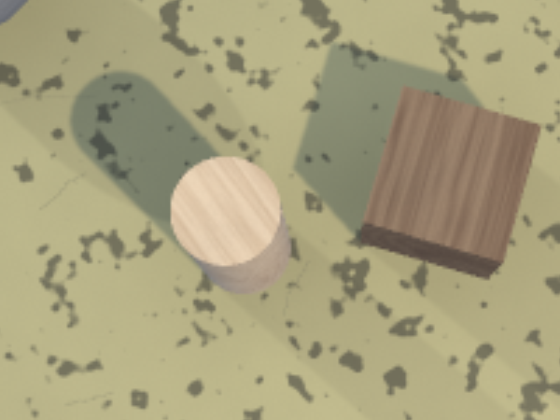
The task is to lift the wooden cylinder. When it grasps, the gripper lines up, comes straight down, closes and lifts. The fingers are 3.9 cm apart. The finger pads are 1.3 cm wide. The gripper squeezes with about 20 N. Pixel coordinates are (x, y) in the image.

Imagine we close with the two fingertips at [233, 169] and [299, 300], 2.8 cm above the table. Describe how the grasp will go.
It's held firmly, and lifts cleanly.
